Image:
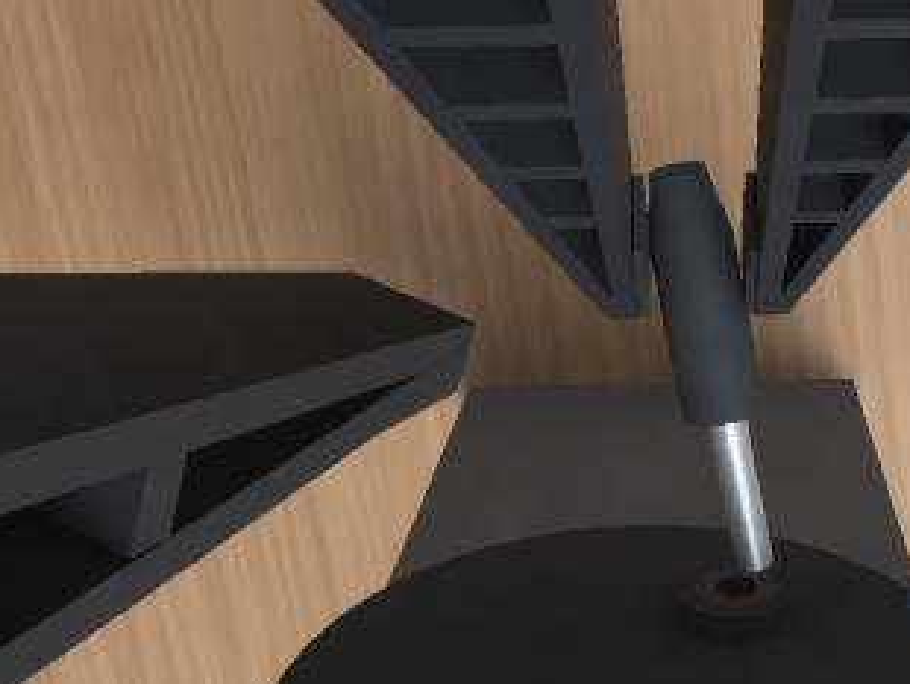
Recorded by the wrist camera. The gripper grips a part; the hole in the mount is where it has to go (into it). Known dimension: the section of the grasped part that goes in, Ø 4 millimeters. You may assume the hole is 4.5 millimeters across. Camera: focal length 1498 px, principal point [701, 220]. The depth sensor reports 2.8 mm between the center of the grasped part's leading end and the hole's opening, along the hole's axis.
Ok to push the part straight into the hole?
Not yet. Tilt the part's tail end 10 degrees to the right, pivoting on its tip. Shift the part 2.0 mm to the left and 0.9 mm further from the camera. Then slide it straight in.
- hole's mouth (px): [736, 587]
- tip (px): [755, 567]
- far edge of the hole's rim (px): [736, 577]
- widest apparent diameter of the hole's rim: 42 px
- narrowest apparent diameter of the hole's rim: 20 px
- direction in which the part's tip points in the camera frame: [0.19, 0.95, 0.23]
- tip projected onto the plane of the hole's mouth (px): [756, 591]
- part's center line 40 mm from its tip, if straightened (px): [751, 196]
